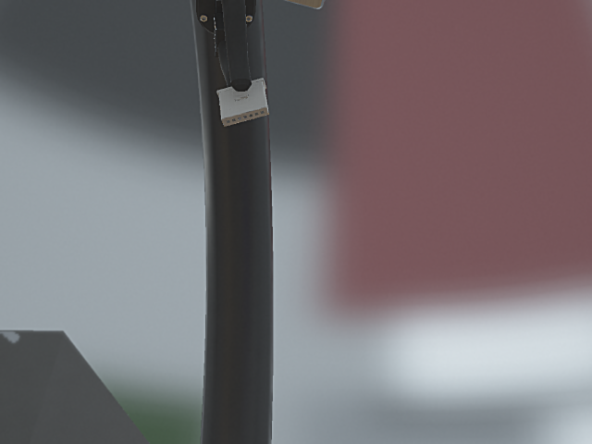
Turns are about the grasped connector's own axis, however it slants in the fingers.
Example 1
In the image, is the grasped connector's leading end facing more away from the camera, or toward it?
Toward

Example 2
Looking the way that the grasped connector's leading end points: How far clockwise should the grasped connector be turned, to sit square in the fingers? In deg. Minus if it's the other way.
-19

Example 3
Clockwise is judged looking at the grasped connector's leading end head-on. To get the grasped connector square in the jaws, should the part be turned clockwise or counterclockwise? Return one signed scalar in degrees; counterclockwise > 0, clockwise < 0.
-19

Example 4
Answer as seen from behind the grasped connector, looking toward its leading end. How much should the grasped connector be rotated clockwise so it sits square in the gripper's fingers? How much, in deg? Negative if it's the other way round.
-19
